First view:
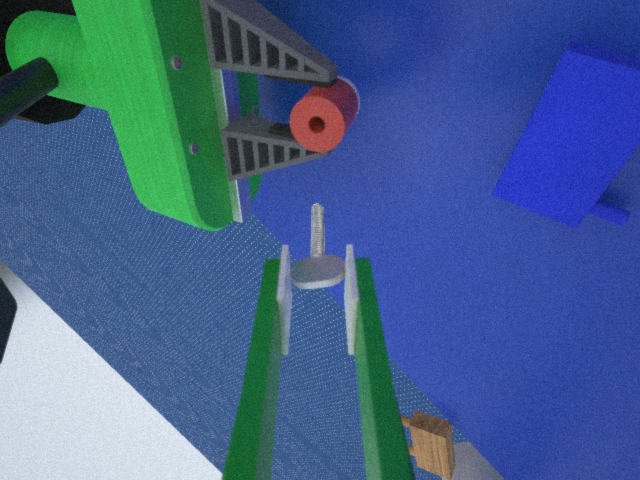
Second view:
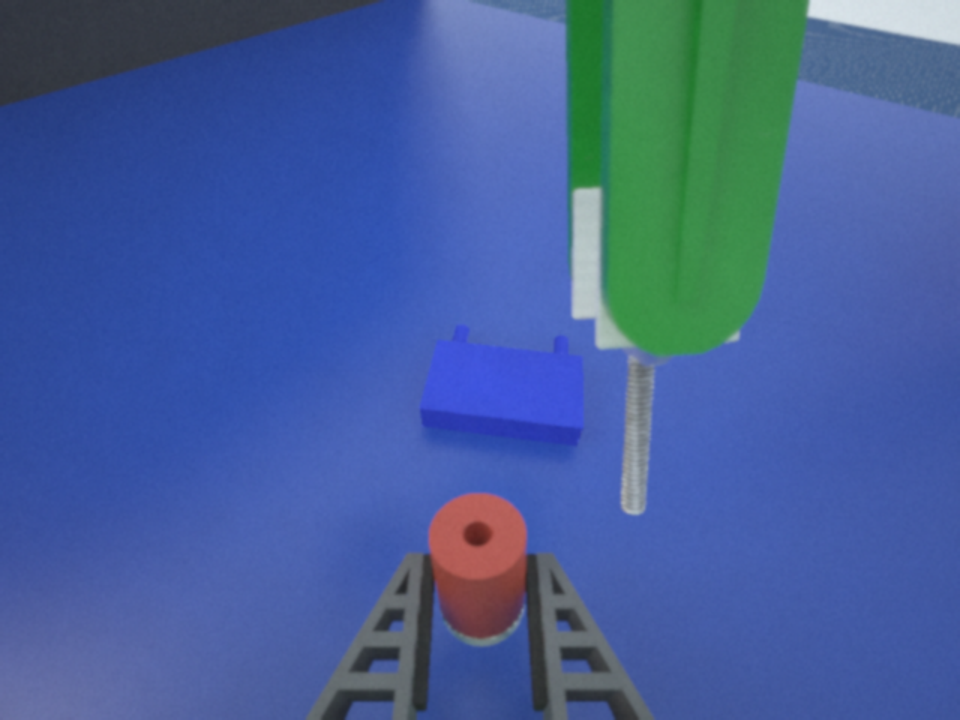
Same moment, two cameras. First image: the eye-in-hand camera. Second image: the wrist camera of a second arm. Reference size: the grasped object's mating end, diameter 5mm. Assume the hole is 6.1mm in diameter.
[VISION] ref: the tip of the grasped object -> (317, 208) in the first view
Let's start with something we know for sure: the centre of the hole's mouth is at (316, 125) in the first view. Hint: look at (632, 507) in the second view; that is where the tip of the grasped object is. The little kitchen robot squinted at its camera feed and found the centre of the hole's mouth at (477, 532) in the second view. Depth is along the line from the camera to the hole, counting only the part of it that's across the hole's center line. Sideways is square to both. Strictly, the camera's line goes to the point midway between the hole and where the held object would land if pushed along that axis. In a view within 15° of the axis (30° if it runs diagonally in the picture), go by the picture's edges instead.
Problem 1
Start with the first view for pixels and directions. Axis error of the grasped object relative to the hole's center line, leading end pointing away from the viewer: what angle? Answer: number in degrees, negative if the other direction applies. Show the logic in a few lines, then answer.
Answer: Leading end at (317, 208)
30 mm back along its center line: (317, 254)
If it were straight, that would be at (292, 253)
The difference has a component of 9.8 px toward the viewer
At about 2.2 px/mm, that's 9.8 / 2.2 = 4.5 mm
Its tail end leans asin(4.5 / 30) = 9° that way, so its leading end points away from the viewer
So: 9
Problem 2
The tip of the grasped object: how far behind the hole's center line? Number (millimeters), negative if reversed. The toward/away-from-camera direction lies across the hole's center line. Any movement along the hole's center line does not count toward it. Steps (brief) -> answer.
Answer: The first view: leading end at (317, 208), hole at (316, 125)
The second view: leading end at (632, 507), hole at (477, 532)
Let g be the gap along the axis, d the offset away from the first view's camera, and s the offset to the right in the first view
s ≈ 16.9 mm
In the first view it looks 24.5 mm out along the axis: 0.45 g + 0.89 d - 0.11 s = 24.5
In the second view it looks 2.4 mm out along the axis: 0.57 g - 0.43 d + 0.7 s = 2.4
Solving: g = 4.2 mm, d = 27.5 mm
So: 27.5
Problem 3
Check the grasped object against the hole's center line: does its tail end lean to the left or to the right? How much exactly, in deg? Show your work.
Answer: Leading end at (317, 208)
30 mm back along its center line: (317, 254)
If it were straight, that would be at (292, 253)
The difference has a component of 21.3 px to the right
At about 2.94 px/mm, that's 21.3 / 2.94 = 7.2 mm
Its tail end leans asin(7.2 / 30) = 14° that way, so its leading end points to the left
So: Right, 14°
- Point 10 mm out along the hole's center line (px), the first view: (308, 135)
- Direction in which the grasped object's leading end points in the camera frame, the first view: [-0.01, -0.59, 0.81]
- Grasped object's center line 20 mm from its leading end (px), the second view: (637, 420)
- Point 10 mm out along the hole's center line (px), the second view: (475, 501)
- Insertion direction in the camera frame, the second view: [0.04, 0.82, 0.58]
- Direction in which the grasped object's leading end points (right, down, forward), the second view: [0.05, 0.95, 0.32]
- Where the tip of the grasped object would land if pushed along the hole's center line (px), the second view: (629, 520)
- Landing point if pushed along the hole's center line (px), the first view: (320, 202)
